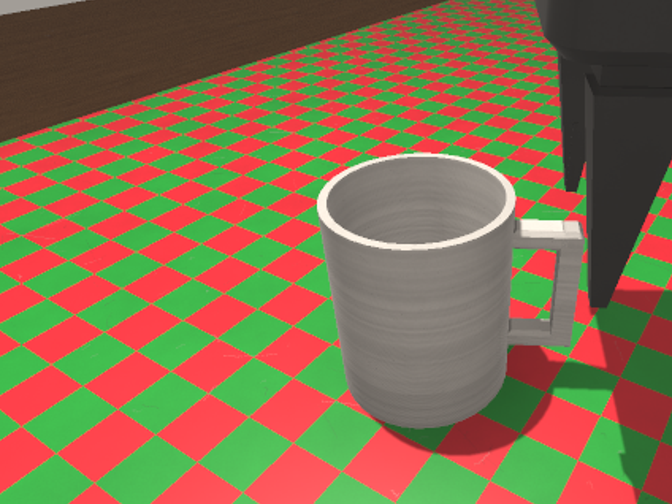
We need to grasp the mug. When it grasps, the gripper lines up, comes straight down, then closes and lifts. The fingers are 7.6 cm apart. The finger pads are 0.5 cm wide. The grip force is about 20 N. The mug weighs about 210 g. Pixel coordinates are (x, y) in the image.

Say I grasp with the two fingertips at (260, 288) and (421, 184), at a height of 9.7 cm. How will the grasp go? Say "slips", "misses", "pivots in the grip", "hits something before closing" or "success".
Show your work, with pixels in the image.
Way in: clear.
Between the pads: nothing. They close 0.6 cm short of it.
Answer: misses
